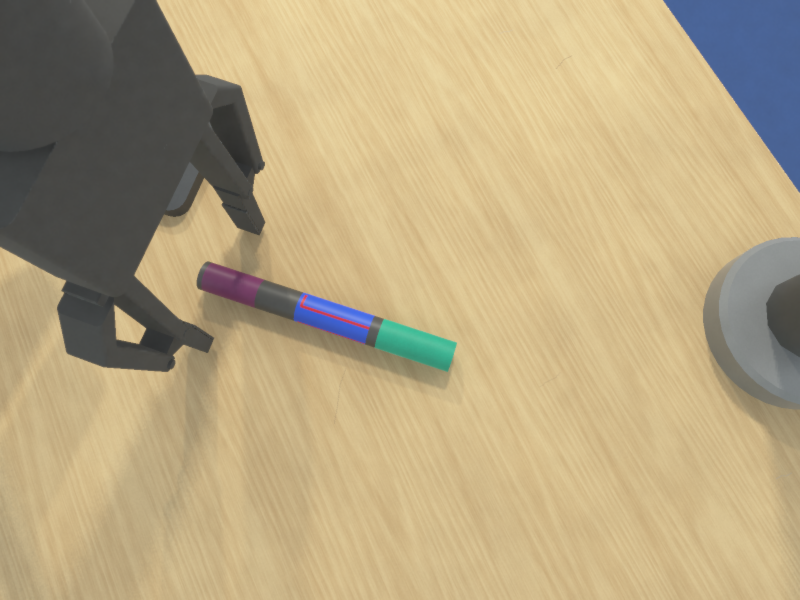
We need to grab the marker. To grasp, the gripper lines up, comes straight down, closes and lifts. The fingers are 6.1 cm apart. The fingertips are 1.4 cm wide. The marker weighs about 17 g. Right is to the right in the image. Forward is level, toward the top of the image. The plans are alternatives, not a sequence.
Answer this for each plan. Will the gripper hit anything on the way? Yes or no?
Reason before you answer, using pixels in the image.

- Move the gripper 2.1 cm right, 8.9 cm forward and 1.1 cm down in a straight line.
Path of the gripper's tip: (226, 281) to (276, 143)
Height above the table: 0.5 cm to -0.6 cm
After 2.2 cm, a finger hits the marker at (202, 289).
Answer: Yes

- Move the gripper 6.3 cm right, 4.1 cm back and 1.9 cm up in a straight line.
Path of the gripper's tip: (226, 281) to (336, 349)
Height above the table: 0.5 cm to 2.4 cm
Nothing is in the way.
Answer: No

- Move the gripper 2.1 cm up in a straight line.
Path of the gripper's tip: (226, 281) to (214, 269)
Height above the table: 0.5 cm to 2.6 cm
Nothing is in the way.
Answer: No

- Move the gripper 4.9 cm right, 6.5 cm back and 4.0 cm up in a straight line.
Path of the gripper's tip: (226, 281) to (300, 394)
Height above the table: 0.5 cm to 4.5 cm
Nothing is in the way.
Answer: No
